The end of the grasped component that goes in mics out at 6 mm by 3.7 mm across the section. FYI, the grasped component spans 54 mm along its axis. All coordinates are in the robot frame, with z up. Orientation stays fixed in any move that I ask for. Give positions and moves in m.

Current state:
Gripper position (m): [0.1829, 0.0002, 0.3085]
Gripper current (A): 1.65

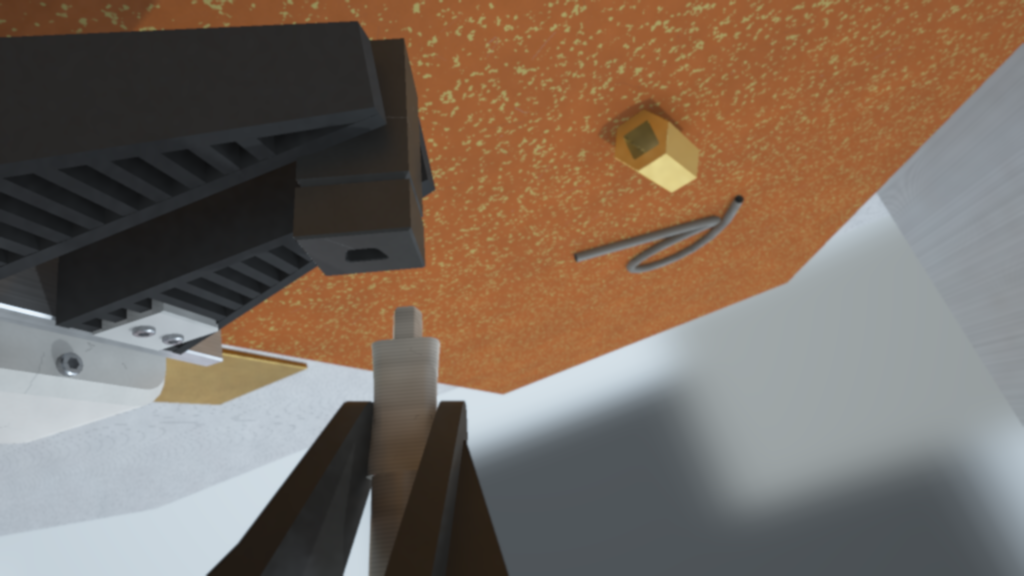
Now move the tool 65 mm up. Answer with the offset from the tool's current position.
[0.0000, 0.0000, 0.0650]
